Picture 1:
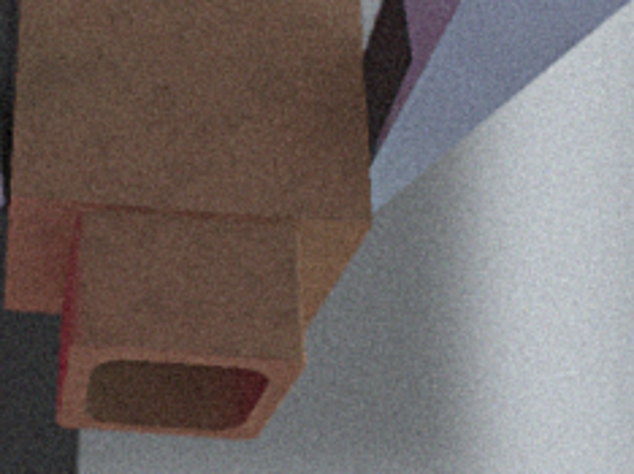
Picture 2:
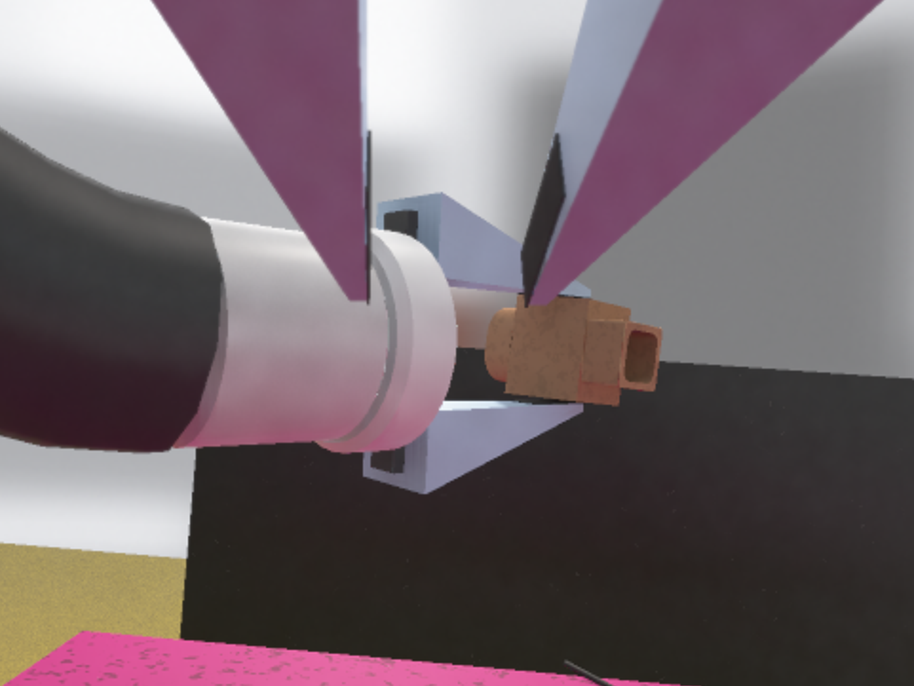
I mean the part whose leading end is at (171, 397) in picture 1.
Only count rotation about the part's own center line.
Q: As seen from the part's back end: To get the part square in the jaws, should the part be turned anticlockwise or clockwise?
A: clockwise
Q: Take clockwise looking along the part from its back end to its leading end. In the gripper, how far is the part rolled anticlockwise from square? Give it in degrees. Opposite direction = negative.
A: 4
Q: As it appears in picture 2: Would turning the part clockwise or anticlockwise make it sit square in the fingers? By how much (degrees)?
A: anticlockwise, 4 degrees
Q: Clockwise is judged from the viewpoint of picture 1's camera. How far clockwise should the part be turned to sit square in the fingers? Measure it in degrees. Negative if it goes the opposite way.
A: -4
